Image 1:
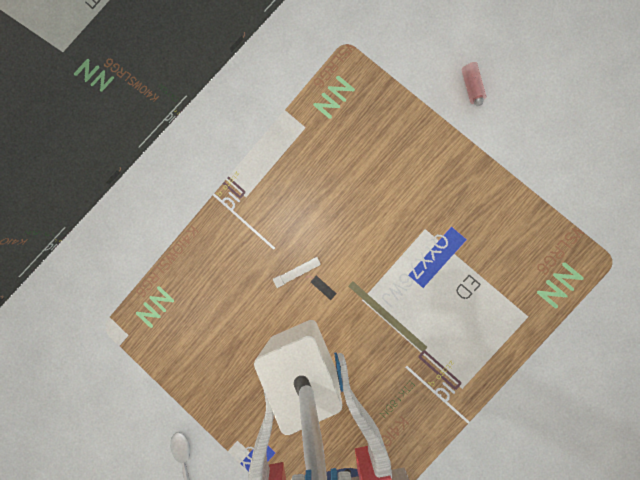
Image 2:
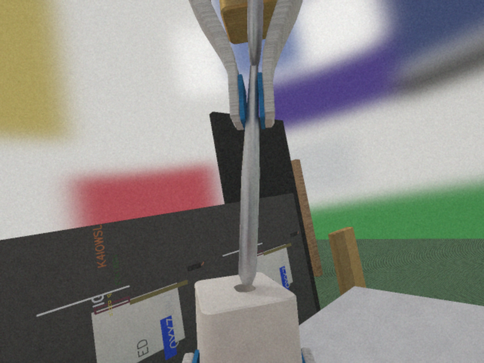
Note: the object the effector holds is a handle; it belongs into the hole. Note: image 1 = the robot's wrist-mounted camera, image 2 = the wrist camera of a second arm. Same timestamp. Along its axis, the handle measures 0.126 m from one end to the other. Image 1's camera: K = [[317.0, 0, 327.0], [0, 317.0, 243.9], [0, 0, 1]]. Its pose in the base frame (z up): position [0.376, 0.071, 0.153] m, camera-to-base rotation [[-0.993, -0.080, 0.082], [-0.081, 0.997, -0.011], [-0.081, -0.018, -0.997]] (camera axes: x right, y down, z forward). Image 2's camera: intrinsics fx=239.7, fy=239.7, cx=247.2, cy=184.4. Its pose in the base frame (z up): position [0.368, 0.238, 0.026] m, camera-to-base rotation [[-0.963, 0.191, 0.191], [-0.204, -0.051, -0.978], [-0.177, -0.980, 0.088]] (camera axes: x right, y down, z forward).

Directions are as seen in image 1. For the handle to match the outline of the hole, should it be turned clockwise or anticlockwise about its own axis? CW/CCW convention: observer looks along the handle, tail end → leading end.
Anticlockwise

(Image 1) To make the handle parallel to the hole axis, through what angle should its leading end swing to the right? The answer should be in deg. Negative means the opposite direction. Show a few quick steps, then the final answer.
Leading end at [305, 392]
50 mm back along its center line: [315, 467]
If it were straight, that would be at [298, 452]
The difference has a component of 19.3 px to the right
At about 2.97 px/mm, that's 19.3 / 2.97 = 6.5 mm
Its tail end leans asin(6.5 / 50) = 7° that way, so its leading end points to the left
=> 7

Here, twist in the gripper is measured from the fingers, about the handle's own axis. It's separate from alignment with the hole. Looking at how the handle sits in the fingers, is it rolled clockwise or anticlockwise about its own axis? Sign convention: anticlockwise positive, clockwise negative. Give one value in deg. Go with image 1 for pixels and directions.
0

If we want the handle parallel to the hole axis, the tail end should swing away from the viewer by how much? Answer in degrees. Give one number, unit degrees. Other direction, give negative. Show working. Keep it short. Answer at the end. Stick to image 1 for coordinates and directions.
Leading end at [305, 392]
50 mm back along its center line: [315, 467]
If it were straight, that would be at [298, 452]
The difference has a component of 14.0 px away from the viewer
At about 3.1 px/mm, that's 14.0 / 3.1 = 4.5 mm
Its tail end leans asin(4.5 / 50) = 5° that way, so its leading end points toward the viewer
=> -5

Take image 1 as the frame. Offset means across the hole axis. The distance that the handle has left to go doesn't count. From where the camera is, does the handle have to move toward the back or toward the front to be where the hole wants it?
front

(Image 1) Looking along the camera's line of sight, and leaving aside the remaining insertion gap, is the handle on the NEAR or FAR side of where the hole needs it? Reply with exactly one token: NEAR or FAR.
FAR

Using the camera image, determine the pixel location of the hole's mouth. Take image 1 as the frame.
[302, 386]

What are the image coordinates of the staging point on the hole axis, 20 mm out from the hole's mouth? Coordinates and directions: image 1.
[300, 404]

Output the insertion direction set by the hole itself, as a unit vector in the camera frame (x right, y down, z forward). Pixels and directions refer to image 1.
[-0.02, 0.06, 1.00]

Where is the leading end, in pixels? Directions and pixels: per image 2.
[247, 281]

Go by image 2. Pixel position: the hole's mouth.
[244, 287]

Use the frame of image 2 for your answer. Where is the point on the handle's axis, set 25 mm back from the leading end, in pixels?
[249, 219]

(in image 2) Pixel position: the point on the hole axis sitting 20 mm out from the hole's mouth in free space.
[241, 237]

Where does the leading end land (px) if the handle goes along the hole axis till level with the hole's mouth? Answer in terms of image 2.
[247, 288]

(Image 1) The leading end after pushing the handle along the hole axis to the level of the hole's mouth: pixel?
[305, 390]
